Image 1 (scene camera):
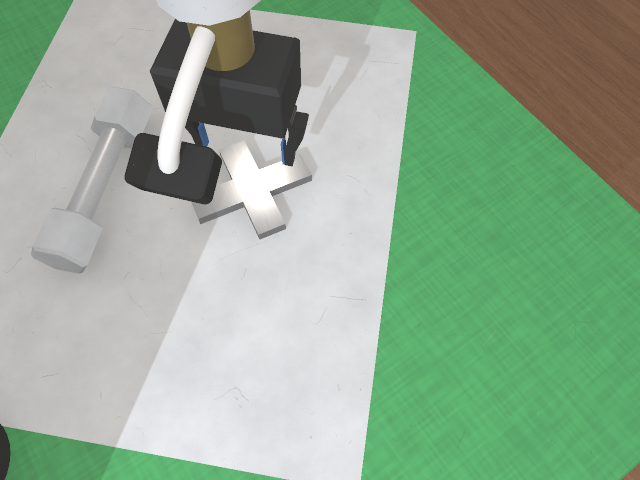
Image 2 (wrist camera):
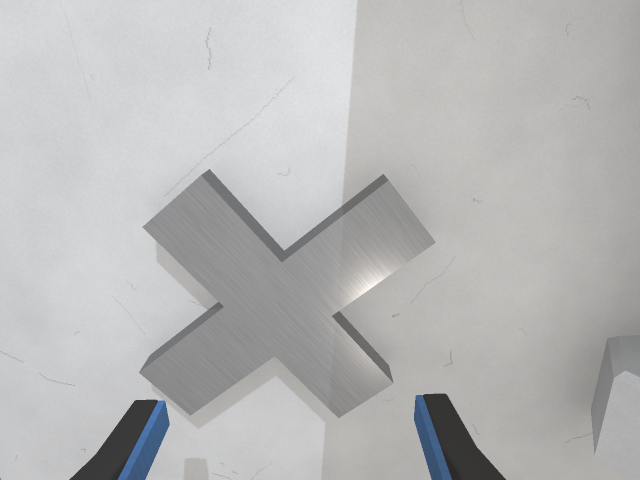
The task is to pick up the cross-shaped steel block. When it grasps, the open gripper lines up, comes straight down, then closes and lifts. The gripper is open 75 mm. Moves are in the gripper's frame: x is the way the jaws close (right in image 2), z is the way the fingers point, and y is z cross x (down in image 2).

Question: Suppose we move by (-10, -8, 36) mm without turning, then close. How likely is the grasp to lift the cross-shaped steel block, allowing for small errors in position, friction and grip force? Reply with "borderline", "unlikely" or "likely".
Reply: borderline

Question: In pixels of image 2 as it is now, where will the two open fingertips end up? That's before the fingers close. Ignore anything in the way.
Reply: (172, 325) and (368, 321)
